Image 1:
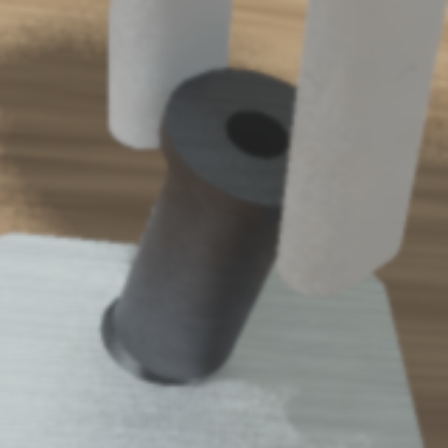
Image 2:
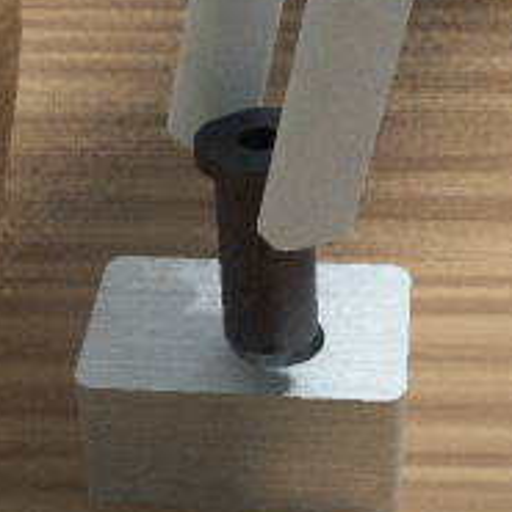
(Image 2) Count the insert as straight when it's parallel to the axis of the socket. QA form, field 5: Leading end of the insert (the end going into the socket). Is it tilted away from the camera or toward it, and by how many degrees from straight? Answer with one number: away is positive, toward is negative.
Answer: -3°
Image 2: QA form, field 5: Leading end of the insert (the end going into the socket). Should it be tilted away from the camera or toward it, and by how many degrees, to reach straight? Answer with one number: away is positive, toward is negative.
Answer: 3°
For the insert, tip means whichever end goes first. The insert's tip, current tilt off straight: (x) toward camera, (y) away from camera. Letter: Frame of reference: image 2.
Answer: x
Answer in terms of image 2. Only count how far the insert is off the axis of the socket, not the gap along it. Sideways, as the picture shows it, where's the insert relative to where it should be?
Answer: Too far left
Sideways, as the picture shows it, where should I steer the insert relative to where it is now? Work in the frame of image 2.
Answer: Further right
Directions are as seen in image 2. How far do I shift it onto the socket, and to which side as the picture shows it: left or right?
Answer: 0.8 mm to the right
